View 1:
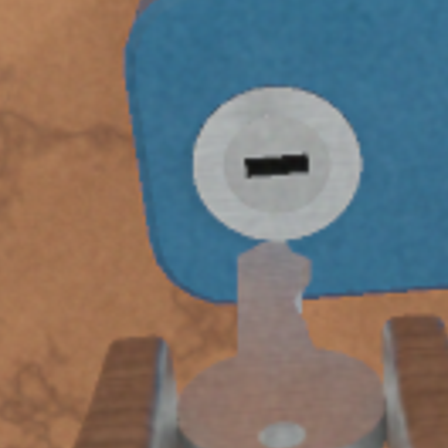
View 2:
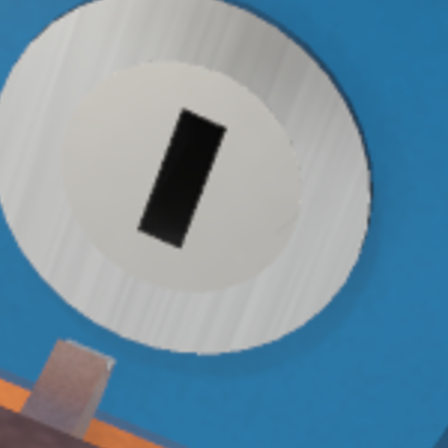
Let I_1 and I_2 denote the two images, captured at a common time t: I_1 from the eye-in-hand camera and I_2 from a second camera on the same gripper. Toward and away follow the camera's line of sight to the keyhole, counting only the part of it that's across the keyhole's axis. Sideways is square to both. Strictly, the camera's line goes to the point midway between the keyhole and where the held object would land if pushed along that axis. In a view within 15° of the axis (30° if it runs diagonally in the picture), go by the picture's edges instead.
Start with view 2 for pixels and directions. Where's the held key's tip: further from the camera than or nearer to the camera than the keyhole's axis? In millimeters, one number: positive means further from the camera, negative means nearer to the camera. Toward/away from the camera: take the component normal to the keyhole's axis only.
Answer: 1
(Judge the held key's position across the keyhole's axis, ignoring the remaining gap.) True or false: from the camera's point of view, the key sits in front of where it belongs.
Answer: False
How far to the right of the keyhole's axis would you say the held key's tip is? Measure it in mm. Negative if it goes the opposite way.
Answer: 1
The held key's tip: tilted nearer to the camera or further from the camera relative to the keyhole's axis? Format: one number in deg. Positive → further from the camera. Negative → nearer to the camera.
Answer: 0.0
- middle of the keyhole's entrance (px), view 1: [276, 165]
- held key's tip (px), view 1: [274, 251]
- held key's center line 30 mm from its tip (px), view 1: [281, 391]
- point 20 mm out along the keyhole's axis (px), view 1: [280, 228]
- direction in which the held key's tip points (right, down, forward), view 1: [0.01, -0.59, 0.81]
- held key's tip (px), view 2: [84, 368]
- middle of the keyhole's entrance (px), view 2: [181, 179]
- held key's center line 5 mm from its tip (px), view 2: [60, 410]
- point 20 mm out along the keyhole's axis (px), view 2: [104, 312]
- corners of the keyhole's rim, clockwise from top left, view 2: [182, 107], [227, 127], [181, 249], [136, 229]
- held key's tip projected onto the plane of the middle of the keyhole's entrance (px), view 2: [183, 194]
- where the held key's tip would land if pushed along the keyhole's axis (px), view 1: [271, 169]
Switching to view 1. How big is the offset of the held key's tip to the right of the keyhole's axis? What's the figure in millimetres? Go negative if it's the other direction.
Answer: -1
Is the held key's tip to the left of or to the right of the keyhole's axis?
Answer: left
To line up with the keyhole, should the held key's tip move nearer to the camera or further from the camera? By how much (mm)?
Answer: 0 mm
